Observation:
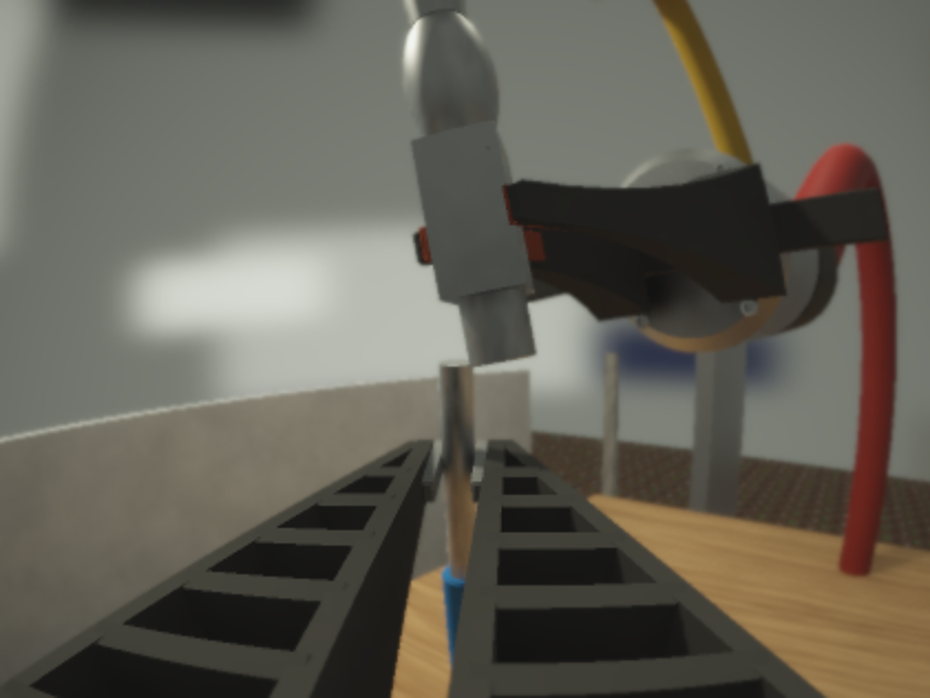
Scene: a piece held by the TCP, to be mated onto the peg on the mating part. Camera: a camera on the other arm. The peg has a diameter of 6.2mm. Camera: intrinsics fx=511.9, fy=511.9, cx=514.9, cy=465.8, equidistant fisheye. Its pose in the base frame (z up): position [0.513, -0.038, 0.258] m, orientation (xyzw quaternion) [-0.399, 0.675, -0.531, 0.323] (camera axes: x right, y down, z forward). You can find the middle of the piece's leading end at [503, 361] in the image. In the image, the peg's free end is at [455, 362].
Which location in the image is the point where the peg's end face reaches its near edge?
[455, 366]
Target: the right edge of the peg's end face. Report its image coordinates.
[473, 362]
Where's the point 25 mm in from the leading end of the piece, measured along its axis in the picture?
[475, 214]
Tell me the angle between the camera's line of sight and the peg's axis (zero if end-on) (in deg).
78
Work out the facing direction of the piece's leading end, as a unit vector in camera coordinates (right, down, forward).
[0.18, 0.96, 0.22]
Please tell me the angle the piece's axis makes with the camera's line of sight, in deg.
89
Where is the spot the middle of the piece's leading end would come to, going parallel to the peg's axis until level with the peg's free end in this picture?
[503, 370]
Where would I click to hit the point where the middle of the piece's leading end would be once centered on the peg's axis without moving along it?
[455, 354]
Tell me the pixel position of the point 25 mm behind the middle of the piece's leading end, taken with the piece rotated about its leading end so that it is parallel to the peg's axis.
[504, 206]
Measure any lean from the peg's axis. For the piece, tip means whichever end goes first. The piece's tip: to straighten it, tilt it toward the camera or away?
Away, by 11°.
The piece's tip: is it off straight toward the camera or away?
Toward, by 11°.
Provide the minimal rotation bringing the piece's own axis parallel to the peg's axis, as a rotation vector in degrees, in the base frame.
[5, -14, 2]
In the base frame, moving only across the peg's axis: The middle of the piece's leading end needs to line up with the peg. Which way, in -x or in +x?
+x
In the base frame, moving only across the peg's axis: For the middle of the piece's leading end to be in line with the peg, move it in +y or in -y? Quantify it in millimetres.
5 mm +y
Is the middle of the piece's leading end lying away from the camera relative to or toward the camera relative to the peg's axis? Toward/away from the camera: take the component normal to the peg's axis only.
Toward
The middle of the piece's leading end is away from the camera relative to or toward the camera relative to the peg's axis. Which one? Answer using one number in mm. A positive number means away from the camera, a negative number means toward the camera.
-7
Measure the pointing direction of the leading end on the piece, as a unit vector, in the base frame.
[-0.08, -0.15, -0.99]
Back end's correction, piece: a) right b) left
a
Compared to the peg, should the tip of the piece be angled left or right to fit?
Left.
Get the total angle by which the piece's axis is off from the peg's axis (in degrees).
15
